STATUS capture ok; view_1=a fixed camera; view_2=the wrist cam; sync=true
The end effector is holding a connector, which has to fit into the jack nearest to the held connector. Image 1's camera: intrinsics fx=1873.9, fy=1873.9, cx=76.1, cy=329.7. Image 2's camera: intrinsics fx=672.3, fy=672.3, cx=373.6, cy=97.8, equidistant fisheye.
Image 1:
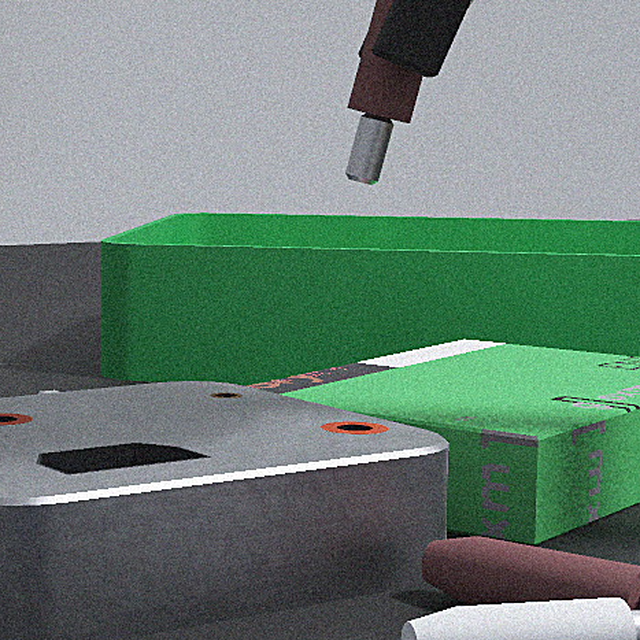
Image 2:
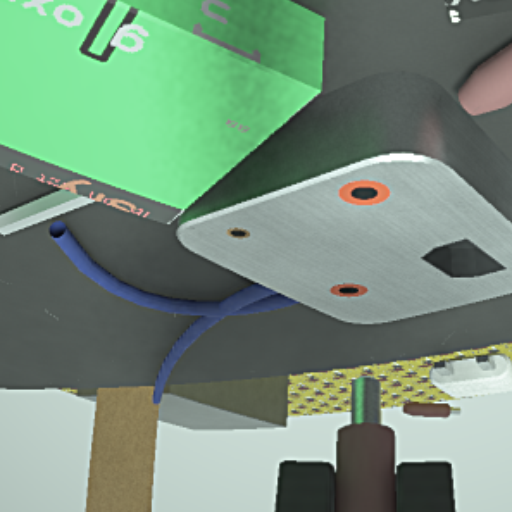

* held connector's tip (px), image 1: [360, 182]
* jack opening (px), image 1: [354, 428]
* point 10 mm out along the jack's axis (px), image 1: [355, 367]
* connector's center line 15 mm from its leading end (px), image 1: [385, 91]
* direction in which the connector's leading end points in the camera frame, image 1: [-0.25, 0.96, 0.13]
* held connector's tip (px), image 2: [366, 380]
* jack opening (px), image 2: [364, 193]
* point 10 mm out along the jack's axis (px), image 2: [364, 235]
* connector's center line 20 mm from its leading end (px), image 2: [365, 480]
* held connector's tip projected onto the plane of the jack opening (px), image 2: [364, 192]
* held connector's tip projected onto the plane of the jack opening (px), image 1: [355, 428]
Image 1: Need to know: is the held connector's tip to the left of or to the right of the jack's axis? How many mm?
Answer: 0 mm
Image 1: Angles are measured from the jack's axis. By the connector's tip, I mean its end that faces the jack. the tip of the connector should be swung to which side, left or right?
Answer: right
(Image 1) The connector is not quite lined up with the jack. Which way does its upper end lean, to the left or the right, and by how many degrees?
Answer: To the right, 14.0°
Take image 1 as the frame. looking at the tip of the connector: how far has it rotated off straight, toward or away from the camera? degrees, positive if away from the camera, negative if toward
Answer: -2.5°
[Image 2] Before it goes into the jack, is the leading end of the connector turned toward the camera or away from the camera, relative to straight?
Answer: away
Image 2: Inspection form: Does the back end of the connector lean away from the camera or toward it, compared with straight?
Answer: The back end leans 14.2° toward the camera.
